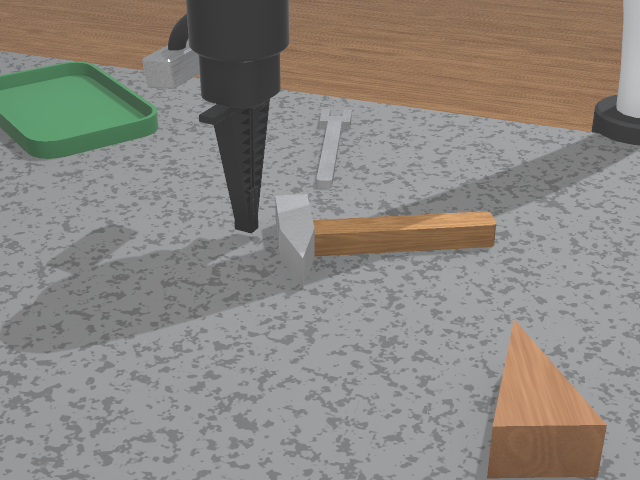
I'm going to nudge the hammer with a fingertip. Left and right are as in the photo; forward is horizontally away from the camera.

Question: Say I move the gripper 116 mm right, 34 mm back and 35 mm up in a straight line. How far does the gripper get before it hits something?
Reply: About 16 mm
